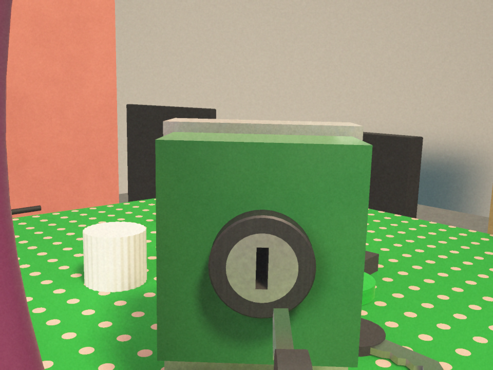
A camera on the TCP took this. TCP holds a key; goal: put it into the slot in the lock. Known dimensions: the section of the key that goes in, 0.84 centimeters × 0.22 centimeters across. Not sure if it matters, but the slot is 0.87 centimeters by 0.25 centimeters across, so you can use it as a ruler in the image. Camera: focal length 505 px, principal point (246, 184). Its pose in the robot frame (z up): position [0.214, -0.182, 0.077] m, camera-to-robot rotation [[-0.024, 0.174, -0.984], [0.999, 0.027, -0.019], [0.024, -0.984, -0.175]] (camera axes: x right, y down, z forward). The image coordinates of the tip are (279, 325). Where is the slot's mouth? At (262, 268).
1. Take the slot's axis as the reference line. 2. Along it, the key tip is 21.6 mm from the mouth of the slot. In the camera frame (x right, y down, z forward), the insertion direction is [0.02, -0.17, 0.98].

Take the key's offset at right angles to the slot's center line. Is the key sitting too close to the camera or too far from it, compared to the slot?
Too far
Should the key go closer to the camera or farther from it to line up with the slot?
Closer
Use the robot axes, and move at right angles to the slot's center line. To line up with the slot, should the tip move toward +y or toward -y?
-y
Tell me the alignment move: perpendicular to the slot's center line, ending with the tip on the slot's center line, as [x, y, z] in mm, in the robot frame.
[0.0, -2.7, 1.7]
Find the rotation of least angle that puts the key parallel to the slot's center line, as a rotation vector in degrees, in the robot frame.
[0, 0, 0]
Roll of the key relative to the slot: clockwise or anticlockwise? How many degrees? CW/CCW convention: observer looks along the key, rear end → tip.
1.3° anticlockwise
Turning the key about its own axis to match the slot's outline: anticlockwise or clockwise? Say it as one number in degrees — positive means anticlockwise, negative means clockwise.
-1.3
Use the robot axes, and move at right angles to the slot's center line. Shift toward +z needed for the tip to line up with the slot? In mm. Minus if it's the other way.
1.7
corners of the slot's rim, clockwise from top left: (256, 247), (268, 247), (267, 289), (255, 289)
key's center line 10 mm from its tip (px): (282, 358)
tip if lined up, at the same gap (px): (263, 315)
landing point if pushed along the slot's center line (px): (275, 277)
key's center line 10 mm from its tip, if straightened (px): (282, 358)
